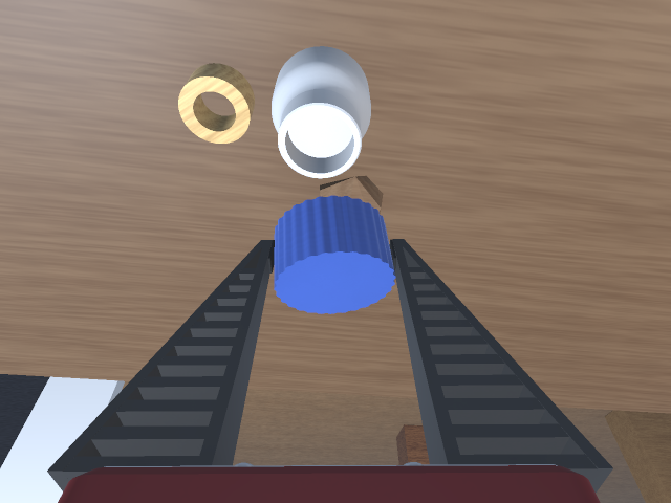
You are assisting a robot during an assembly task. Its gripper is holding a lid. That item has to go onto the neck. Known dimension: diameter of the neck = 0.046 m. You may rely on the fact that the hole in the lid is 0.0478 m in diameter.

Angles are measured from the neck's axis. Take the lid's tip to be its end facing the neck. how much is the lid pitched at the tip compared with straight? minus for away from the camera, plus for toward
+10°
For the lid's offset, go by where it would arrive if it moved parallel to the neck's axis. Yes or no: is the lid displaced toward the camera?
No
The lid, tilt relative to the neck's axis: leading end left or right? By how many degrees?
5 degrees left
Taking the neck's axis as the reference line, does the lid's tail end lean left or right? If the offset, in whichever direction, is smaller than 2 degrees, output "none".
right
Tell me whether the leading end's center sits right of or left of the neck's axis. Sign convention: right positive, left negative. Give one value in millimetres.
6.6
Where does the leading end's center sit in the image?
[330, 233]
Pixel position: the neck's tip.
[319, 144]
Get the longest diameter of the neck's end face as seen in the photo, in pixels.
81
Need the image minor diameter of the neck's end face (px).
72
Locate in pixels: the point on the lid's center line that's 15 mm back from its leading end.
[332, 260]
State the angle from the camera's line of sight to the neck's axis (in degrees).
30
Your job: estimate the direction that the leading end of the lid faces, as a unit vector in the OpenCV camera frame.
[-0.09, -0.81, 0.58]
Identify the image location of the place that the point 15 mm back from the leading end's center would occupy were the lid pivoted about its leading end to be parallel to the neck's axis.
[329, 256]
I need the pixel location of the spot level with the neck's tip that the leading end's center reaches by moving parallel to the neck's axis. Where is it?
[331, 164]
